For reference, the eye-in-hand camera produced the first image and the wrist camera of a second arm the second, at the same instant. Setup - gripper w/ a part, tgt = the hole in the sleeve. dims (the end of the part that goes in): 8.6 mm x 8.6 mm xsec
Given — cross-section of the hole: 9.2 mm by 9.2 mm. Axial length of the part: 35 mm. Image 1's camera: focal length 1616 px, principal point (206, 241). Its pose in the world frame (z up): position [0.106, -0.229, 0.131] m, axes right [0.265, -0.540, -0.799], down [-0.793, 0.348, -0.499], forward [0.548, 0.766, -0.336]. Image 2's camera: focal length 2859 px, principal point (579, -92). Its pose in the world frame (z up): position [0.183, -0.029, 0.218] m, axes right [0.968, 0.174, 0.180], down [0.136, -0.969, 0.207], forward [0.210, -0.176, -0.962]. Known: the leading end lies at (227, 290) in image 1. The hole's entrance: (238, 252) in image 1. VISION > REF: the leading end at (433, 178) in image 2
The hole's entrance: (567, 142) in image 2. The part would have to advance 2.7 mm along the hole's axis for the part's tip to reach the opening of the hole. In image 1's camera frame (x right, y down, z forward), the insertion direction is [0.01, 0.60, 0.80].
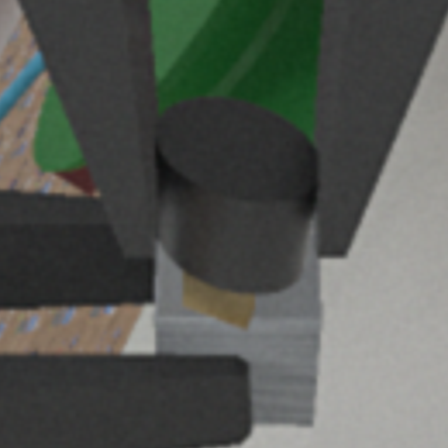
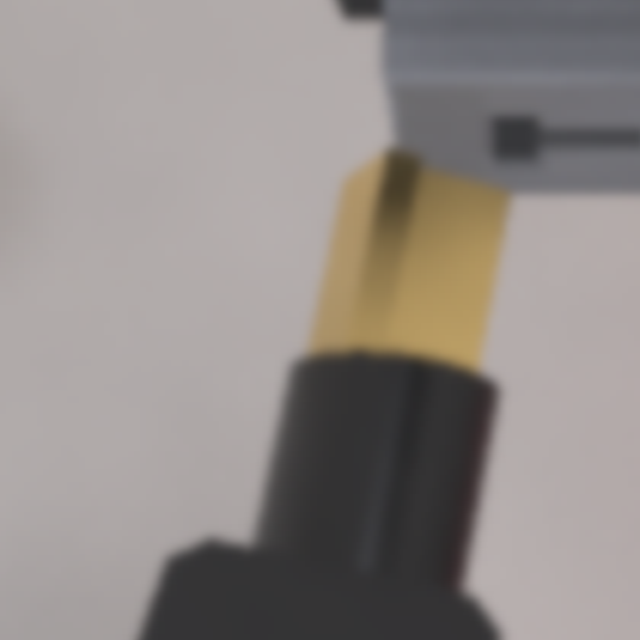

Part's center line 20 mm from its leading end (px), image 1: (233, 214)
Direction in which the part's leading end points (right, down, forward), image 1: [-0.02, 0.46, 0.89]
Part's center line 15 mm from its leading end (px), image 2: (384, 429)
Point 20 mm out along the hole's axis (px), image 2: (567, 476)
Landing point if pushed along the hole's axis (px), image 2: (434, 135)
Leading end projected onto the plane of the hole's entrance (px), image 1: (227, 303)

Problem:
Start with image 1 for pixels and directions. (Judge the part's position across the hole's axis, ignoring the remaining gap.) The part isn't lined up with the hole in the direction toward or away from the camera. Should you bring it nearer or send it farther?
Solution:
Farther

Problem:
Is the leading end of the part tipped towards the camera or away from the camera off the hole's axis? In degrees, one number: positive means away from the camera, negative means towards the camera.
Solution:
10

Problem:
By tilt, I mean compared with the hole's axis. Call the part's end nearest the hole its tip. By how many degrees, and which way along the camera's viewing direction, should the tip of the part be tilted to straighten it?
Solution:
10° toward the camera

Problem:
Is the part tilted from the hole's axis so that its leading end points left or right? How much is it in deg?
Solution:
2° left

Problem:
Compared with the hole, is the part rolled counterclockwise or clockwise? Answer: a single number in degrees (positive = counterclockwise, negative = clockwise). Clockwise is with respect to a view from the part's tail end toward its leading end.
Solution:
-22

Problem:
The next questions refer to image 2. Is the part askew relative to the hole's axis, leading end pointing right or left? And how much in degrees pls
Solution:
10° right
